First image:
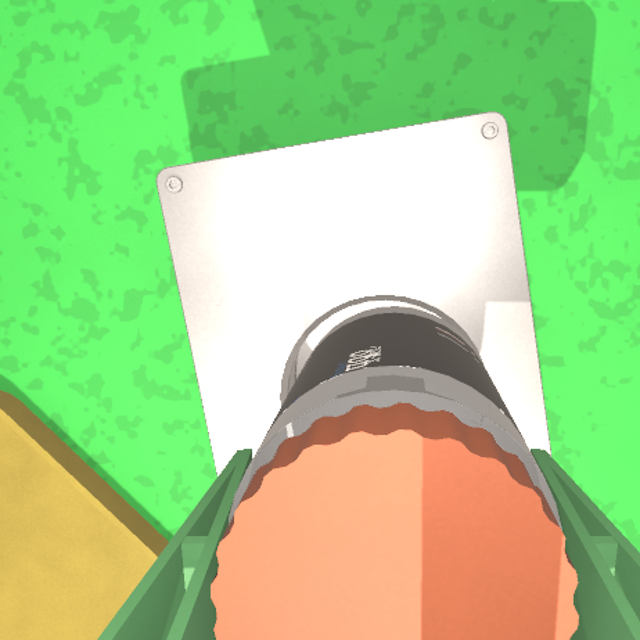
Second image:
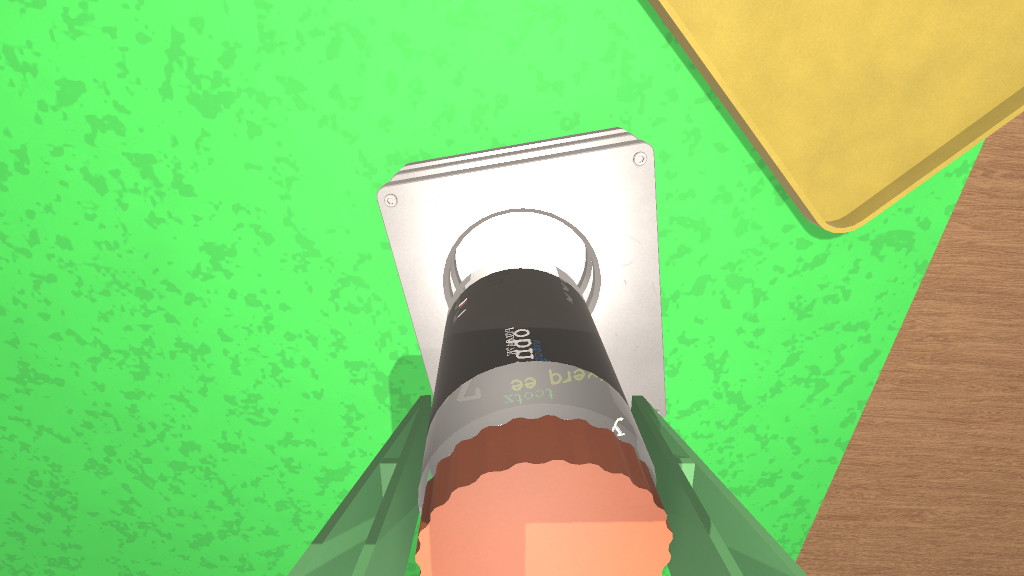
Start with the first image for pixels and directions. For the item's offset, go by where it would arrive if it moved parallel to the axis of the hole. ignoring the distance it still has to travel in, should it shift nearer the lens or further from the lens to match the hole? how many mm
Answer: further from the lens, 5 mm

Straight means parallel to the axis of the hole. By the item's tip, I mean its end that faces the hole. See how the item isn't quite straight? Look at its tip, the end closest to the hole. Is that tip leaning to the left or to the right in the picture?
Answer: Right

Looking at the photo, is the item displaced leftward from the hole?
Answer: No

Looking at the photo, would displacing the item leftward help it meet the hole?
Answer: Yes

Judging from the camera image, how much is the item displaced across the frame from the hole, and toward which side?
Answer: 3 mm toward the right
